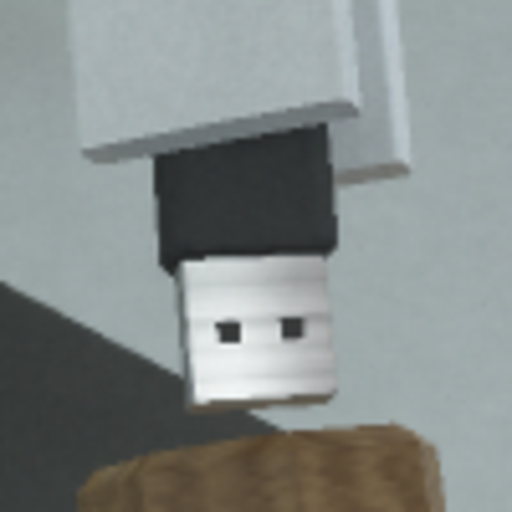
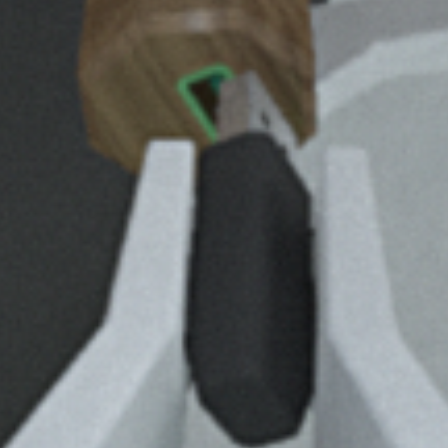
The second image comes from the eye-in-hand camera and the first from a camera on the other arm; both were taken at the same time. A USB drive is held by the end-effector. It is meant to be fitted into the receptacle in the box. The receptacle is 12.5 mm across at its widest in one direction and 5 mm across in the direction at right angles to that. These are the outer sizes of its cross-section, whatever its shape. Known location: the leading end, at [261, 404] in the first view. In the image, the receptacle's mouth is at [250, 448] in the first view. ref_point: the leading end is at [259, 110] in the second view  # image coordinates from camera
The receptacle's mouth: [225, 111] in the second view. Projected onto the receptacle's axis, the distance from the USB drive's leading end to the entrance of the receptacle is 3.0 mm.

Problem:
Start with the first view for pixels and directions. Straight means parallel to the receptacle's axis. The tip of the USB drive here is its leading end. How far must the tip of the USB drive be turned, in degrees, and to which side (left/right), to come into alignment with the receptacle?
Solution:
2.5 degrees, right
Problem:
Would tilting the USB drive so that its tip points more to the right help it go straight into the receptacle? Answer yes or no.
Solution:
yes
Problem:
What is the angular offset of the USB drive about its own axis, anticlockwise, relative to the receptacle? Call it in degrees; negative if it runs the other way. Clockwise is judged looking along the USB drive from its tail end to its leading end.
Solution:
+1.2
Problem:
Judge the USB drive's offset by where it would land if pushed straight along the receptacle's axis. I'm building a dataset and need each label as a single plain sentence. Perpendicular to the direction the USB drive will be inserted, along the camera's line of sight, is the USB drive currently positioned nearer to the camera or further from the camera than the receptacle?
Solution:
It is positioned nearer to the camera.
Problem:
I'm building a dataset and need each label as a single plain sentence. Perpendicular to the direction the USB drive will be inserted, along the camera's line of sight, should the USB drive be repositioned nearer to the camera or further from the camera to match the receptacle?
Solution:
It should be repositioned further from the camera.
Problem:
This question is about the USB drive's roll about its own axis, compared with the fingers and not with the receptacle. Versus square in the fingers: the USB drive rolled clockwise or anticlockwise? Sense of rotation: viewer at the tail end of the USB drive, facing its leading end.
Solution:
Anticlockwise
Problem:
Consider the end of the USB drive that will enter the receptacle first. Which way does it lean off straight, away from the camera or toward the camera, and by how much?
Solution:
Toward the camera, 2.6°
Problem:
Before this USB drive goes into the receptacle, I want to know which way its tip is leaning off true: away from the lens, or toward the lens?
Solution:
Toward the lens
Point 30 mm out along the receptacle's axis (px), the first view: [206, 107]
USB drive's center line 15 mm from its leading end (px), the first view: [246, 227]
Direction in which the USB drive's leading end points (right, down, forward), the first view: [0.11, 0.99, -0.10]
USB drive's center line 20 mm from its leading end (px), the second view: [255, 226]
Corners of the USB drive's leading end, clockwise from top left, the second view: [219, 81], [253, 68], [297, 138], [264, 150]
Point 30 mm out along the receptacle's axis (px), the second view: [229, 295]
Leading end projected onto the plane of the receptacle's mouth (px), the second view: [258, 94]
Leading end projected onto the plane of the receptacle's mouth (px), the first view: [266, 441]
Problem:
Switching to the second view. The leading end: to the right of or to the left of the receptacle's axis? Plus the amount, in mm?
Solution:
4 mm right
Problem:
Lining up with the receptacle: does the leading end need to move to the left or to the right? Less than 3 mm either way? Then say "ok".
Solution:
Left
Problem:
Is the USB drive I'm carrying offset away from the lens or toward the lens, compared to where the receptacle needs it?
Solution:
It's offset toward the lens.
